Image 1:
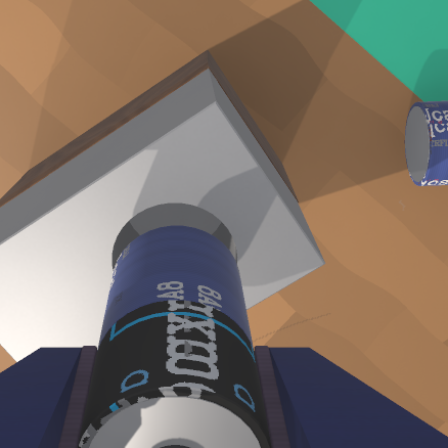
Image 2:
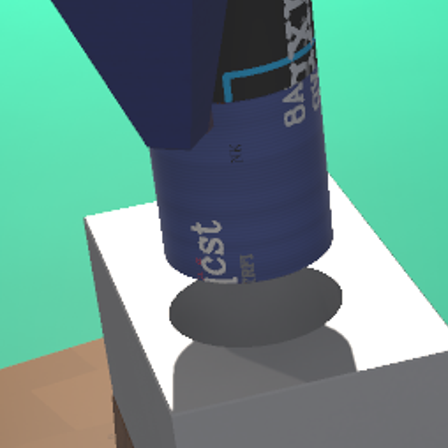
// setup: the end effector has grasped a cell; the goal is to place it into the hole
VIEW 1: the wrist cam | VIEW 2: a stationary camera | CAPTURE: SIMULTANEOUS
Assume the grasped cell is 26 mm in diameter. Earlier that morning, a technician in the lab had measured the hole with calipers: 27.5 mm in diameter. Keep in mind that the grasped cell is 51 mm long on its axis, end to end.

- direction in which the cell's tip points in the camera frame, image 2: [0.11, 0.87, 0.49]
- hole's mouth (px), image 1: (174, 261)
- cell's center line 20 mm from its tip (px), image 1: (176, 339)
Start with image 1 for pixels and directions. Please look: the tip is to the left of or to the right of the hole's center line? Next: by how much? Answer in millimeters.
0.4 mm right
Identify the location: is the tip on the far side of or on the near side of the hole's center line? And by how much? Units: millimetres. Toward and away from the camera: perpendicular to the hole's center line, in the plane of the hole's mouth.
0.3 mm to the near side
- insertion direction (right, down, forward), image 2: [0.11, 0.87, 0.49]
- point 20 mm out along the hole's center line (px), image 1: (174, 309)
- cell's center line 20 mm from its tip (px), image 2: (234, 124)
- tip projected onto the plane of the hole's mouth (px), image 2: (256, 304)
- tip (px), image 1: (176, 283)
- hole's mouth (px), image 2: (255, 303)
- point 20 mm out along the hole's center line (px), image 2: (241, 186)
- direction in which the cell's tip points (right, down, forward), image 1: [-0.03, -0.34, 0.94]
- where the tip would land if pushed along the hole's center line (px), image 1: (176, 259)
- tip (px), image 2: (249, 245)
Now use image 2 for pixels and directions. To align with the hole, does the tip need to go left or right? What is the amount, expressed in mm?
0.1 mm left
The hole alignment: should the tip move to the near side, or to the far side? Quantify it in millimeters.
0.5 mm to the far side
